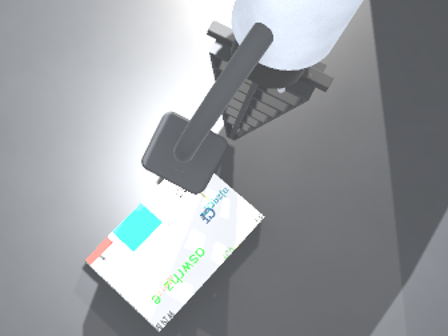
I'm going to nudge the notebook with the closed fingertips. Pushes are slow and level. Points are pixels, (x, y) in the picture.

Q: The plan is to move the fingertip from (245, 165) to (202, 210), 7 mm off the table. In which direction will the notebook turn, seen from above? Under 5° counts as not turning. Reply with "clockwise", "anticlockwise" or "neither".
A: neither
